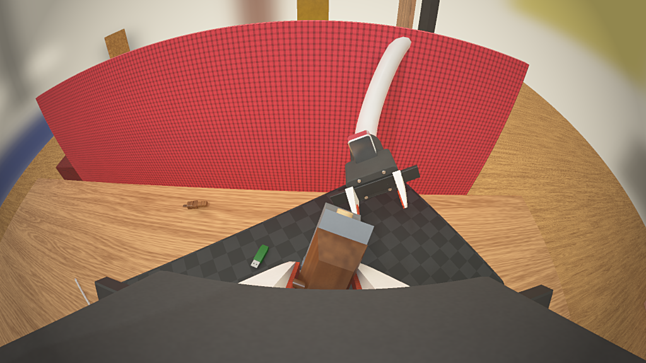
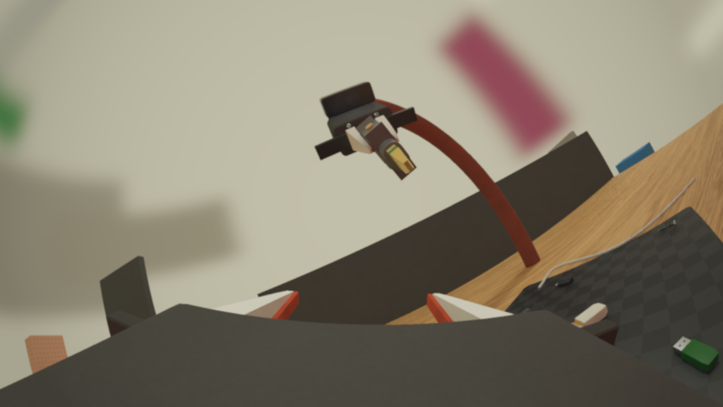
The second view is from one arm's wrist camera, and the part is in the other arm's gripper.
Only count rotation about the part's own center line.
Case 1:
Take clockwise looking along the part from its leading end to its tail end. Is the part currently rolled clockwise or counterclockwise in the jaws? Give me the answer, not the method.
Counterclockwise
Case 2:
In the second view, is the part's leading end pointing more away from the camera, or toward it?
Toward
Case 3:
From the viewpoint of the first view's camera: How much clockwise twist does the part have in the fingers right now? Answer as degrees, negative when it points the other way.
20
